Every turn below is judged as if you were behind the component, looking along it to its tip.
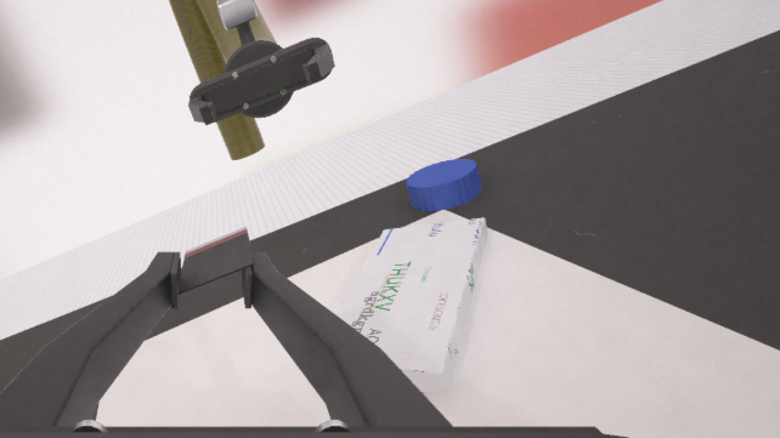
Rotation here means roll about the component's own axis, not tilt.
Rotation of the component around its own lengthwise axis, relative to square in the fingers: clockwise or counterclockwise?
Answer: counterclockwise
